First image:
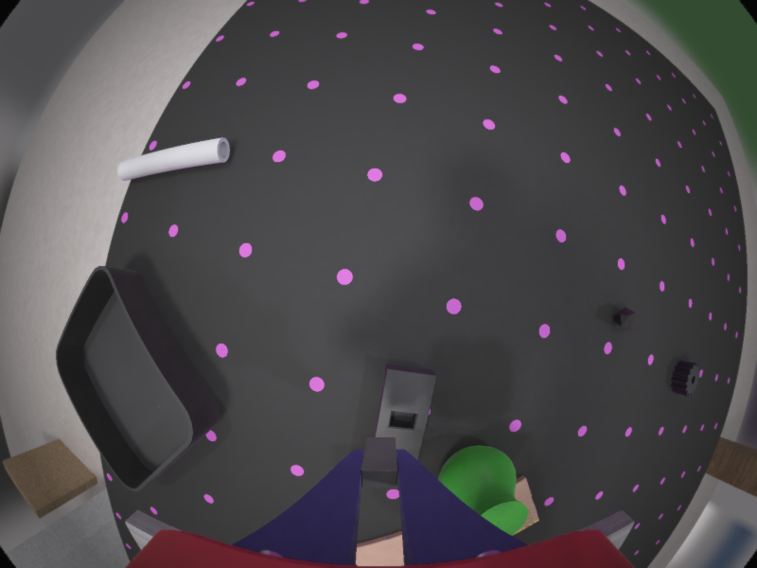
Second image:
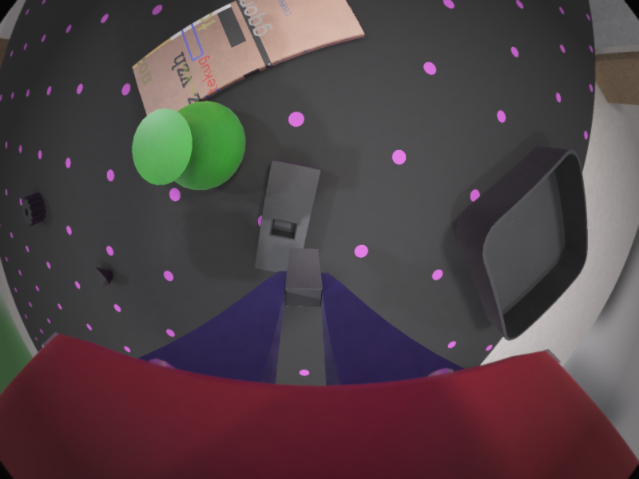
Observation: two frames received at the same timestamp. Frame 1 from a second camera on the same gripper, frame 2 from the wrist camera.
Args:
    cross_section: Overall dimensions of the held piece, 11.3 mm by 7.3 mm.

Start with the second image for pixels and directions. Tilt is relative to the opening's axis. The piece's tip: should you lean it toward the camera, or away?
away
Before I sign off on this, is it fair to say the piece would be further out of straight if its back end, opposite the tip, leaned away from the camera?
Yes
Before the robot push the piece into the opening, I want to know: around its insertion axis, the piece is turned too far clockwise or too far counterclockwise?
Too far counterclockwise
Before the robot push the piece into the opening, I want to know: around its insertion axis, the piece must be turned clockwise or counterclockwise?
Clockwise
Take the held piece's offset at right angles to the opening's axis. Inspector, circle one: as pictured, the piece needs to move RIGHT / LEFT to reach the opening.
Left
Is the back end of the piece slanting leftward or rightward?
It slants rightward.
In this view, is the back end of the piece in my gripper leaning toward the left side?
No
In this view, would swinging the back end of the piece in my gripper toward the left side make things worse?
No
